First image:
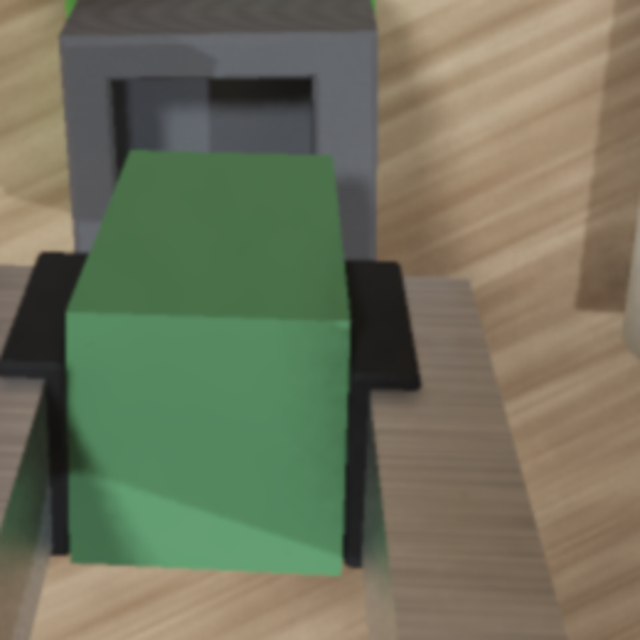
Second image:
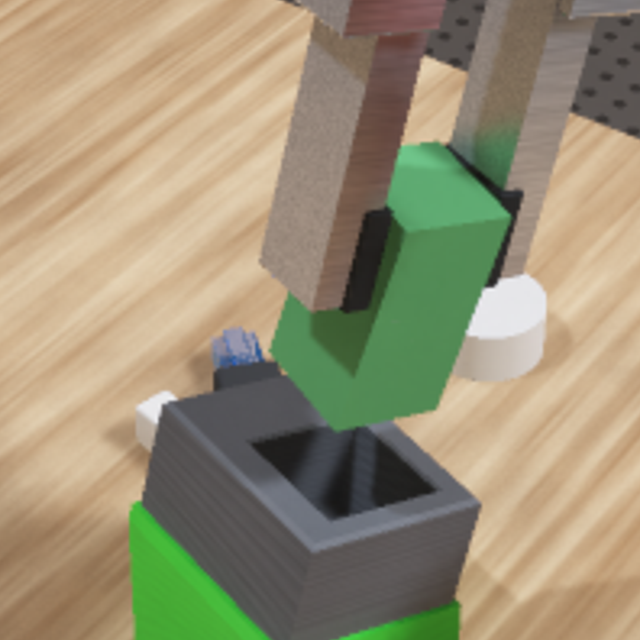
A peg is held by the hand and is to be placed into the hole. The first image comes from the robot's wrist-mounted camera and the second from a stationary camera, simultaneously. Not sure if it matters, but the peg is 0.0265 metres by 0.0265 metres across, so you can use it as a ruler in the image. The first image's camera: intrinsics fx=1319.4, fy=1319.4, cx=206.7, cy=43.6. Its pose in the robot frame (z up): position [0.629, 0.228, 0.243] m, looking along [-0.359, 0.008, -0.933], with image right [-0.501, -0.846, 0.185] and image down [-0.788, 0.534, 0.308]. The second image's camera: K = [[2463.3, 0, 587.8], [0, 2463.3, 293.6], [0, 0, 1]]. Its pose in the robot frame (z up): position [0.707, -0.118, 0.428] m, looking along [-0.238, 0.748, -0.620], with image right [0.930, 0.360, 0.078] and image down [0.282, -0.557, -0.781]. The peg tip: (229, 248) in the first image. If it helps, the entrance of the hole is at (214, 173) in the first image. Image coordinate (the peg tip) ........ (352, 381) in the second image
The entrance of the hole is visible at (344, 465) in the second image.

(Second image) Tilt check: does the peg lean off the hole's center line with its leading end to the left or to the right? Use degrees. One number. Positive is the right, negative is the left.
-4.4
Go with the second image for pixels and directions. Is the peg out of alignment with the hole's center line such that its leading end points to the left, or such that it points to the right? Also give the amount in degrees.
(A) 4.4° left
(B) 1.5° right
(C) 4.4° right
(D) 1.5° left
A
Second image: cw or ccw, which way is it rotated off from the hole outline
cw
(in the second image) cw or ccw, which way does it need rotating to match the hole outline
ccw
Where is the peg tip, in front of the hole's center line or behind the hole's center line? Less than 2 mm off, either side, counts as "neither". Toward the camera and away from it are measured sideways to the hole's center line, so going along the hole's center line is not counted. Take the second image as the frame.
neither
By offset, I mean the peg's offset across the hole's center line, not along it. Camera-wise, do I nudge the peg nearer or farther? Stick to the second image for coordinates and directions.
farther
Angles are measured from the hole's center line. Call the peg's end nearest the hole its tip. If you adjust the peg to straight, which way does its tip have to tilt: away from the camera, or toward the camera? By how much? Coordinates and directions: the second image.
Toward the camera, 4.2 degrees
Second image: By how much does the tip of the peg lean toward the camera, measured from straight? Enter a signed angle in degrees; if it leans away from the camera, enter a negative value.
-4.2°
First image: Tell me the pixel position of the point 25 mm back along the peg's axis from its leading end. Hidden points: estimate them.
(220, 328)
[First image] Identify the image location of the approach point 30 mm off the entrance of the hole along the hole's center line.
(203, 271)
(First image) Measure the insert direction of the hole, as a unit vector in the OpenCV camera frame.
[0.05, -0.32, 0.95]
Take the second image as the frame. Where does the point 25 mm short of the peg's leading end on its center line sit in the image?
(386, 287)
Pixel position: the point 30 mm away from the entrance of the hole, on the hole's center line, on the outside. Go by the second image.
(374, 349)
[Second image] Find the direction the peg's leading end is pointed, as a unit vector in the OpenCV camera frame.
[-0.33, 0.78, 0.53]
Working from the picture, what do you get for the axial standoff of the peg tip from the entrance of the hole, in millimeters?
22.0
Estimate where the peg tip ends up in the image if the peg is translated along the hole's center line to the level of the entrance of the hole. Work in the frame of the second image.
(330, 465)
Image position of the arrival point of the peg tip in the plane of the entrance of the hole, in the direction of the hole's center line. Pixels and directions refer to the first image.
(235, 179)
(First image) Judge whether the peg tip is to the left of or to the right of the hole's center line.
right
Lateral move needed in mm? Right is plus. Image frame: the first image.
-3.1 mm
